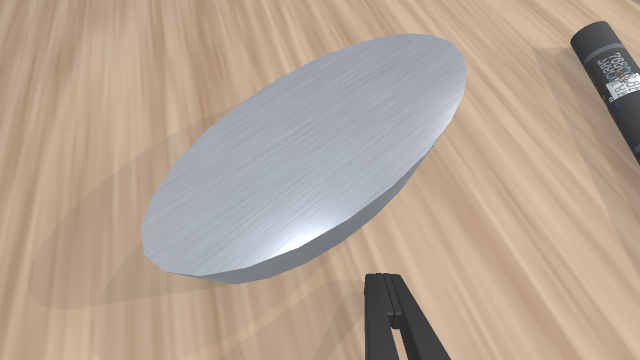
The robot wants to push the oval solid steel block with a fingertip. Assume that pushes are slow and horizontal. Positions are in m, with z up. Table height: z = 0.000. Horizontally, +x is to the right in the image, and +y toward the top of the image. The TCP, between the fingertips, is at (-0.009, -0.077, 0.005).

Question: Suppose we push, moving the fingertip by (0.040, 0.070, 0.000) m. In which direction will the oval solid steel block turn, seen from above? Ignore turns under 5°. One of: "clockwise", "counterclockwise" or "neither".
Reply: neither
